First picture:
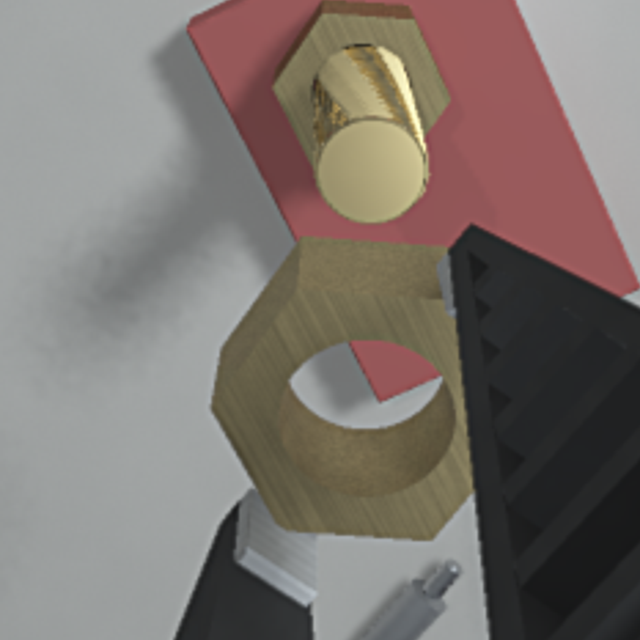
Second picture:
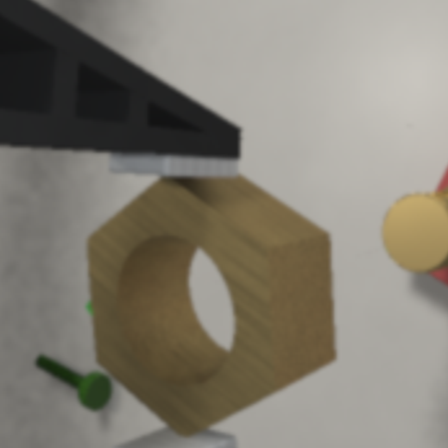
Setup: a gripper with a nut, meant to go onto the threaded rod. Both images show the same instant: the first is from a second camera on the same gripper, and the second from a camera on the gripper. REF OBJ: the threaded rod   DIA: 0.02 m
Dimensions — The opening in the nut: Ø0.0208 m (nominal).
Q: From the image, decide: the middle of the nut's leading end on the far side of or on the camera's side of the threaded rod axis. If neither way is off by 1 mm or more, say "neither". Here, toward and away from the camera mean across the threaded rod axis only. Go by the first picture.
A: far side
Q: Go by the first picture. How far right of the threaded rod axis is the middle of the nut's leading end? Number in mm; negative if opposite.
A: -3.5
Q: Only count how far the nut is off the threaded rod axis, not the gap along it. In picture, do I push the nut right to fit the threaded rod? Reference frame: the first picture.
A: Yes
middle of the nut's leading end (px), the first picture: (365, 357)
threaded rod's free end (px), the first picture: (371, 171)
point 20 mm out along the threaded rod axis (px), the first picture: (375, 207)
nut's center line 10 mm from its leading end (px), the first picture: (366, 392)
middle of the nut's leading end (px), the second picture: (242, 291)
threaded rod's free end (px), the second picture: (417, 233)
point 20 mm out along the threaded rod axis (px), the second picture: (383, 238)
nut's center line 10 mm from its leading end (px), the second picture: (202, 302)
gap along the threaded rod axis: 71.4 mm
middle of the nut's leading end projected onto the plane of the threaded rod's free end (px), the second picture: (416, 253)
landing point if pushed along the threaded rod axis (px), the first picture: (352, 193)
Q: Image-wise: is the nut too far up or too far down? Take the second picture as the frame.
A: Too far down
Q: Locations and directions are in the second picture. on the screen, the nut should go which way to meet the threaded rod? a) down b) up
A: b
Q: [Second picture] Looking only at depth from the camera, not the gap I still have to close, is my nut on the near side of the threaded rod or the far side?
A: It's on the far side.
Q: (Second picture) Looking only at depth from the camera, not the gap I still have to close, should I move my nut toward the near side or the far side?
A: Toward the near side.
